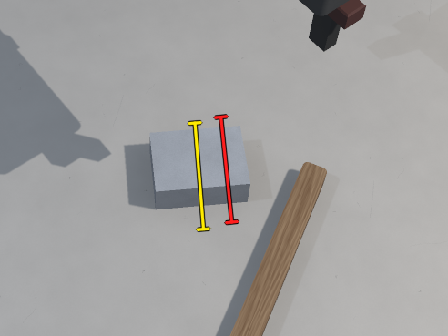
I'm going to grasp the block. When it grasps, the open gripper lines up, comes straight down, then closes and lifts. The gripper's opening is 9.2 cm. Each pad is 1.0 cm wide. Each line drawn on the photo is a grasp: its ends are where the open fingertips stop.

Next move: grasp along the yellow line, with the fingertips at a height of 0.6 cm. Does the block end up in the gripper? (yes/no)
yes
